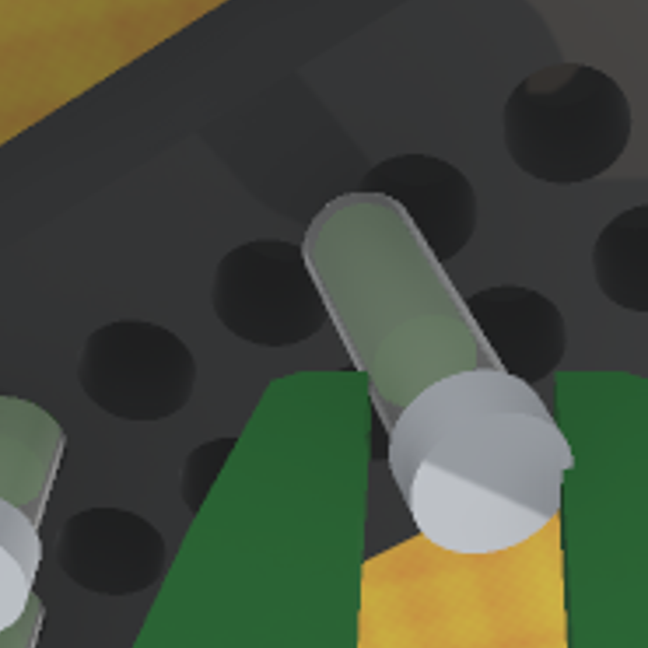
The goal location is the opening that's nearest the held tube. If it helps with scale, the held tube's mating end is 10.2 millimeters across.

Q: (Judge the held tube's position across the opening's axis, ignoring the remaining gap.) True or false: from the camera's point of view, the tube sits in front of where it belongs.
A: False
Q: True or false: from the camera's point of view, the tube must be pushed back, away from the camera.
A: False
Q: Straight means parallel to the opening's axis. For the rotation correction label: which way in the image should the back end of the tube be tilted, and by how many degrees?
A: Left, 17.2°
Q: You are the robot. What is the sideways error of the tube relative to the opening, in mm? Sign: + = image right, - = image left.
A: -5.0 mm
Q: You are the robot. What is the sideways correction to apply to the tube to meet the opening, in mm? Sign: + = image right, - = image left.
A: +5.0 mm
